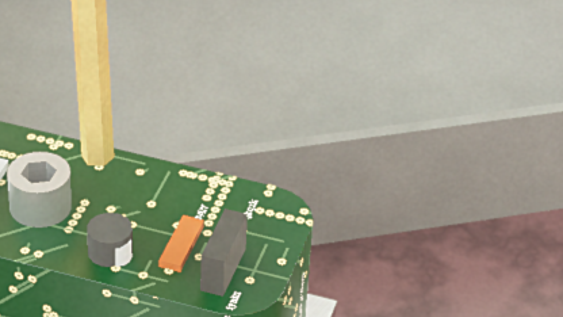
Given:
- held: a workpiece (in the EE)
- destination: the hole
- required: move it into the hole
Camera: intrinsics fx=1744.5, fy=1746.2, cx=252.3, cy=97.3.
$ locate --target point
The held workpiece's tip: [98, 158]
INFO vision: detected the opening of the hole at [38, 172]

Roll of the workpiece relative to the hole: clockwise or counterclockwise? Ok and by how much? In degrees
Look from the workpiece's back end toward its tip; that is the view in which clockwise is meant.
clockwise, 16°
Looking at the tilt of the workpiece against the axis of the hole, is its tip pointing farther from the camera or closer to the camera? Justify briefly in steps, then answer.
If it were straight, the workpiece would be seen about 50° from end-on
It's seen about 52° from end-on
Its back end leans 52 - 50 = 2° farther from the camera, so its tip points closer to the camera
Final answer: closer
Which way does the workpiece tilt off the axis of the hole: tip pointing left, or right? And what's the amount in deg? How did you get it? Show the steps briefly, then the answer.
Tip at [98, 158]
20 mm back along its center line: [91, 41]
If it were straight, that would be at [95, 43]
The difference has a component of 4.2 px left
At about 7.47 px/mm, that's 4.2 / 7.47 = 0.6 mm
Its back end leans asin(0.6 / 20) = 2° that way, so its tip points right
Final answer: right, 2°
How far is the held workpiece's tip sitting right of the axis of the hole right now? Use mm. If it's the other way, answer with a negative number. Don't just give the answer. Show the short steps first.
Tip at [98, 158], hole at [38, 172]
Gap along the axis ≈ 2.0 mm
Pushed straight in, it lands at [98, 168]
Its miss has a component of 59.7 px right
Scale that way ≈ 7.1 px/mm
Offset = 59.7 / 7.1 = 8.4 mm
Final answer: 8.4
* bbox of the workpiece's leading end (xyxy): [82, 148, 113, 167]
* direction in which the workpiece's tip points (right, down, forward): [-0.01, 0.80, 0.60]
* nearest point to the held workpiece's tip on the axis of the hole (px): [38, 161]
